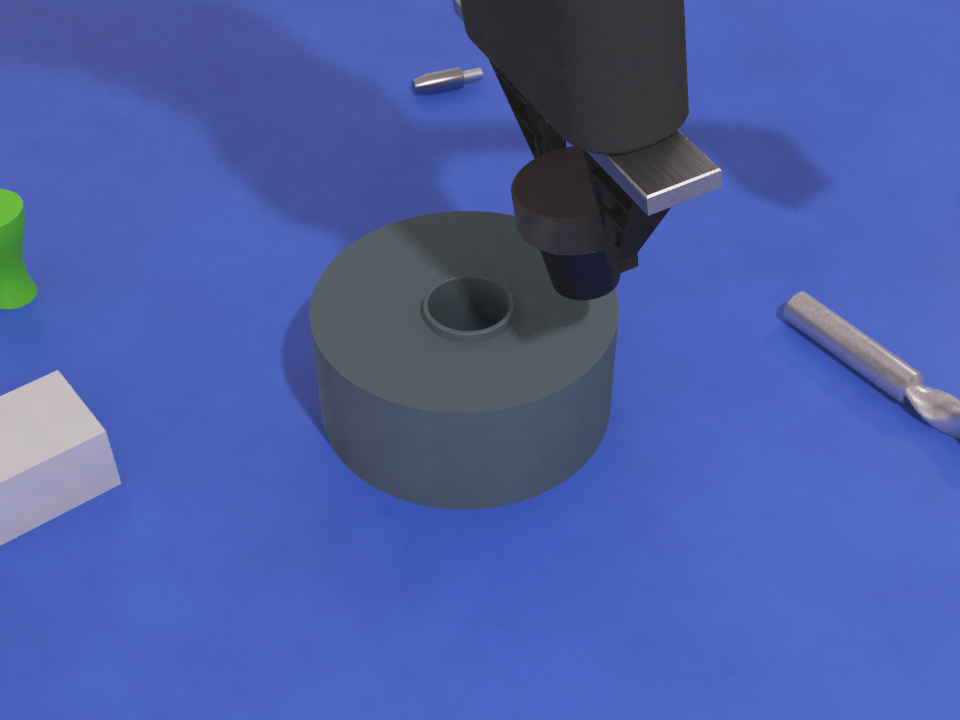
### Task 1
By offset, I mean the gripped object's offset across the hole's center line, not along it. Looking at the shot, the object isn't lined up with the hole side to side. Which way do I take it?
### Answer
Left

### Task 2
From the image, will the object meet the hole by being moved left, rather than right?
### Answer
Yes

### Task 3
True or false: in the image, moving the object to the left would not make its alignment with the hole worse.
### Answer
True

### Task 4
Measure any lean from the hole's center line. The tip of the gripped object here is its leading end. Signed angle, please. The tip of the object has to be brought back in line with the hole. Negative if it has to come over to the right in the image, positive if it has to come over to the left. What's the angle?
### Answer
8°

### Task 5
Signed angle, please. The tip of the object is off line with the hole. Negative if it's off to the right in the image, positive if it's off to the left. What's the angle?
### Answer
-8°

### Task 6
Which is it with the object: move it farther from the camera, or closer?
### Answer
Move it farther from the camera, 12 mm.

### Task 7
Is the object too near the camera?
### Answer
Yes
